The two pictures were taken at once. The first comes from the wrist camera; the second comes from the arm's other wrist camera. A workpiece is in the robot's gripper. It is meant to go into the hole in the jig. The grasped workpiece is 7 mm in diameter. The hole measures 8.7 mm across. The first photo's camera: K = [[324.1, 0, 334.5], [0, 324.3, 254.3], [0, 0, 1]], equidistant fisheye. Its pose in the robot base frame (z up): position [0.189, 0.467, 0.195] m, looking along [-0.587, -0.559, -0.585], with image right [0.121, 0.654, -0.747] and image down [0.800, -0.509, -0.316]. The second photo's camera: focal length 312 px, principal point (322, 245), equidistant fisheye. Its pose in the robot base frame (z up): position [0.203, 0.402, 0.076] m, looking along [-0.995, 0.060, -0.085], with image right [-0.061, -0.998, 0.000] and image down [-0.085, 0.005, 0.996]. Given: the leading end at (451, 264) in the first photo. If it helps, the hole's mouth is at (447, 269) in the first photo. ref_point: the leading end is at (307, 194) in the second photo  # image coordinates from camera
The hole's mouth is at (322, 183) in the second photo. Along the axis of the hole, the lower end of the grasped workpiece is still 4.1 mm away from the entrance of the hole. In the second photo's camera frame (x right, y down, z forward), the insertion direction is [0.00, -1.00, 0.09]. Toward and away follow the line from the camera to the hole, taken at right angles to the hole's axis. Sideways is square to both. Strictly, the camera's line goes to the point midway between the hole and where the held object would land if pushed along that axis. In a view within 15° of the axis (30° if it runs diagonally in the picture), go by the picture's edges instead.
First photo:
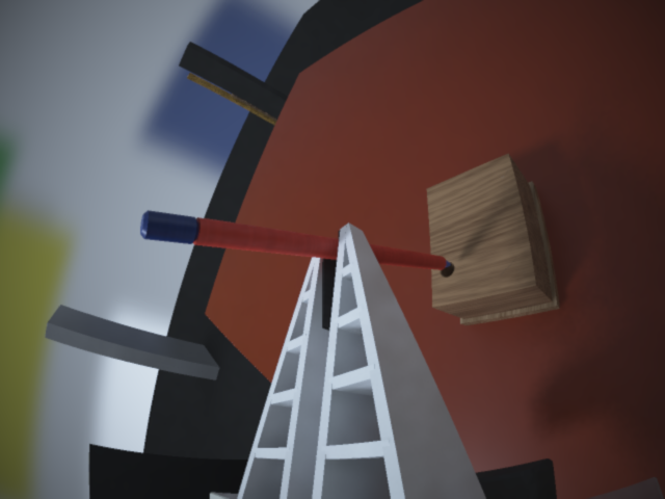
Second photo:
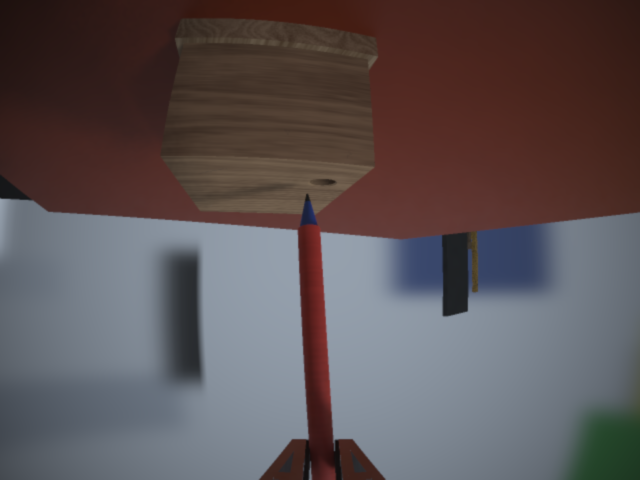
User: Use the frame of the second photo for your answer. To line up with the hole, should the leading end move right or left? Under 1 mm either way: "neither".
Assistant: right
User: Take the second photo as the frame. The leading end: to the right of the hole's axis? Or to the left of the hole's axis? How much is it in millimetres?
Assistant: left, 5.0 mm
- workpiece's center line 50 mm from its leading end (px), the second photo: (315, 354)
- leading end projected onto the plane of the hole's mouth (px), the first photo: (455, 266)
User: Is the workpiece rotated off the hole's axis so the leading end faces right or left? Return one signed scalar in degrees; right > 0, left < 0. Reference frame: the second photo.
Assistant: -3
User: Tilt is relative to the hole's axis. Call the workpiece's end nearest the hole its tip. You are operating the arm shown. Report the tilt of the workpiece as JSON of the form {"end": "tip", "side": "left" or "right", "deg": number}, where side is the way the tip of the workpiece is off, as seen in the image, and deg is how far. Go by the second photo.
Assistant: {"end": "tip", "side": "left", "deg": 3}
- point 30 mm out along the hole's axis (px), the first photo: (416, 251)
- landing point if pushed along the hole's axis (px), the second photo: (307, 182)
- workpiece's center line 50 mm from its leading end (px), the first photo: (394, 256)
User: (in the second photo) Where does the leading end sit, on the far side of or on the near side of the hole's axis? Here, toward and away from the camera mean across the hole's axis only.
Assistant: near side
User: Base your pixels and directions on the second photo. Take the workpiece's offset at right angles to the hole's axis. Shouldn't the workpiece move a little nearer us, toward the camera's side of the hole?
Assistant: No
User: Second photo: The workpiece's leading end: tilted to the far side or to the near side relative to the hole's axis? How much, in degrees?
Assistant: far side, 14 degrees
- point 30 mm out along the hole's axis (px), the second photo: (322, 274)
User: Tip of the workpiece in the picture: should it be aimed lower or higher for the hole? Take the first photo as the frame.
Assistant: lower
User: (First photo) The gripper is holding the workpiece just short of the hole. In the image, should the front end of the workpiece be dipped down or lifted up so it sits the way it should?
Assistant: down
